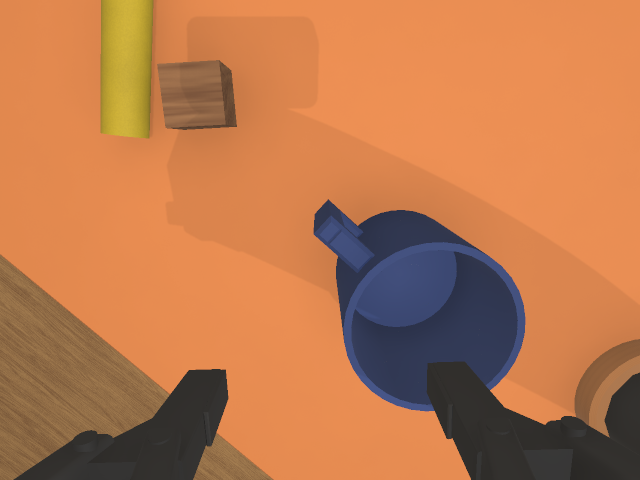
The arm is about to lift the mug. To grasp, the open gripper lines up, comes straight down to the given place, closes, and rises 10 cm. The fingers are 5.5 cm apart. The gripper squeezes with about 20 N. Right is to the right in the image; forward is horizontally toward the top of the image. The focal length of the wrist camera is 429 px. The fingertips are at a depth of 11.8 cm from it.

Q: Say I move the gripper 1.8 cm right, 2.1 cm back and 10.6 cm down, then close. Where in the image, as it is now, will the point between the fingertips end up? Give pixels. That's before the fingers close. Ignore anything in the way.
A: (356, 309)

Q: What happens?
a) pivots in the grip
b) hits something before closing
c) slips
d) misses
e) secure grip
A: e

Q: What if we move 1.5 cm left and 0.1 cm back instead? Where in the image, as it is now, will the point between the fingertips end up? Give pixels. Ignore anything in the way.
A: (272, 382)

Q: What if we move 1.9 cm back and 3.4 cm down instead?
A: (325, 376)

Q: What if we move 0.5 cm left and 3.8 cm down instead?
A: (312, 324)
